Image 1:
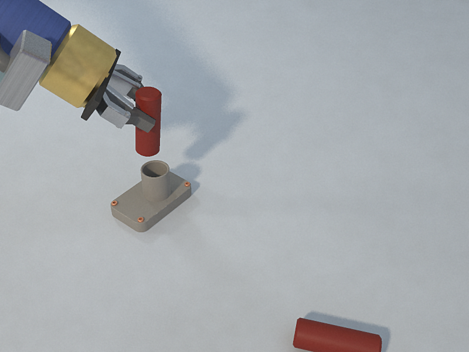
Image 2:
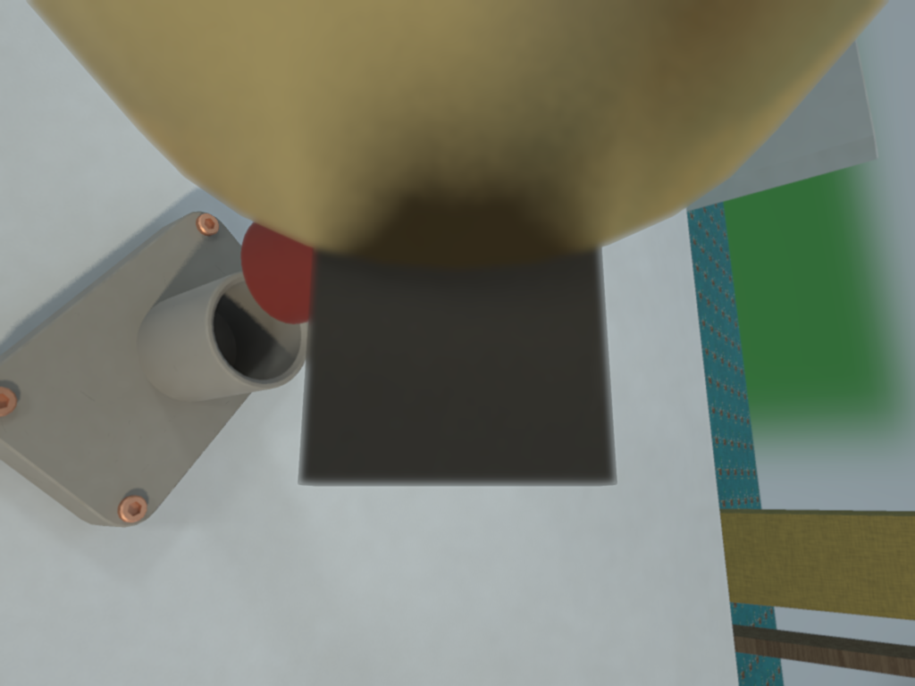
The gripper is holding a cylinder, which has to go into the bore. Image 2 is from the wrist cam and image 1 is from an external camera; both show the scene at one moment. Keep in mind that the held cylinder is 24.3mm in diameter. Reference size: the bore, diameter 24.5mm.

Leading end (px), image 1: (147, 150)
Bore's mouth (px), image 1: (154, 168)
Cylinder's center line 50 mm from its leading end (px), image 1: (148, 108)
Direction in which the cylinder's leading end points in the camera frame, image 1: [-0.12, 0.76, 0.63]
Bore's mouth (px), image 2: (262, 329)
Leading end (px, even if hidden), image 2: (281, 270)
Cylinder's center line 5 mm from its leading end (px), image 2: (297, 266)
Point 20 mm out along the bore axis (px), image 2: (317, 314)
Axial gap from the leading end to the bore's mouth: 16.3 mm
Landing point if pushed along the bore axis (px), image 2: (238, 286)
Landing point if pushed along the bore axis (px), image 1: (148, 163)
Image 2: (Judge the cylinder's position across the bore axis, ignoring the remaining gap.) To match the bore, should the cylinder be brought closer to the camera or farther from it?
Farther
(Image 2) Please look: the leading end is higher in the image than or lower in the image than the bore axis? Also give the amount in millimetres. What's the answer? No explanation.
Higher, 11.3 mm
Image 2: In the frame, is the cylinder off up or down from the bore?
up
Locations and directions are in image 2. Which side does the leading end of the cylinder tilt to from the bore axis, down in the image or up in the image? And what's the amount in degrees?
Up, 2 degrees
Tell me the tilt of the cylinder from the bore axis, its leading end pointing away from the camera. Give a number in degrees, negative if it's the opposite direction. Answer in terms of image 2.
-5
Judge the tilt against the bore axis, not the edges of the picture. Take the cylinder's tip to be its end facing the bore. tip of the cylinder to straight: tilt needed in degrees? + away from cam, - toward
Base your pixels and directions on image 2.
+5°
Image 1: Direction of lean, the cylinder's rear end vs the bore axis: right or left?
Right
